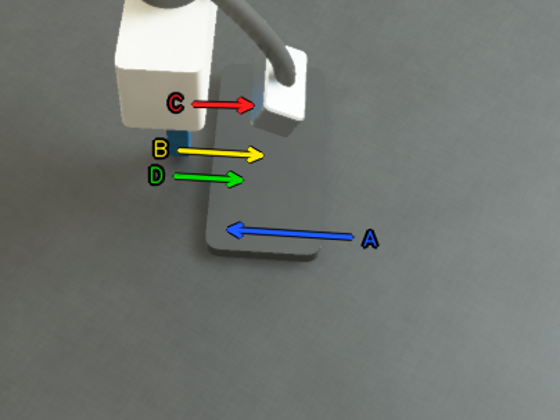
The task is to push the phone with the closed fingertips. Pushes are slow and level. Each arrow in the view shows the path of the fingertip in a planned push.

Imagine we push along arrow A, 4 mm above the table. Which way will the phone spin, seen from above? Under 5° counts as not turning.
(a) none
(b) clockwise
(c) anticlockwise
b
